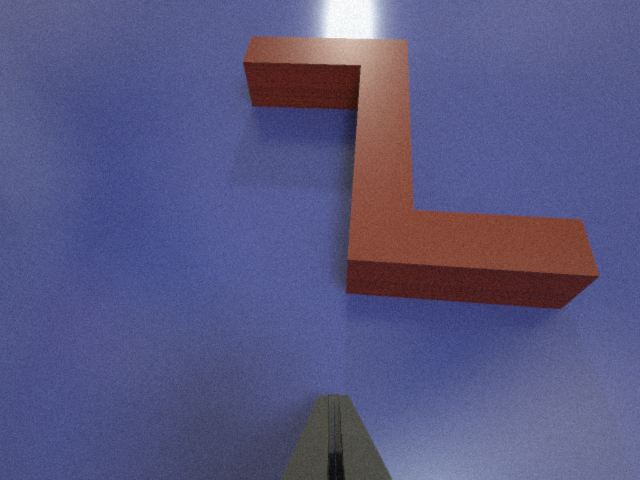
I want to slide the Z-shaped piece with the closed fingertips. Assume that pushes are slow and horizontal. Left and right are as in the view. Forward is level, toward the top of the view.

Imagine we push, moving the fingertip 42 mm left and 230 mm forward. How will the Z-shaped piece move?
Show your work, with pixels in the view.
The push goes from (333, 411) to (263, 33).
In the view, it goes mostly up.
The center of mass is at (380, 150).
The push's line passes left of the center of mass.
Pushing up, left of the center of mass, turns it clockwise.
Answer: It slides, and turns clockwise by about 20° (seen from above).
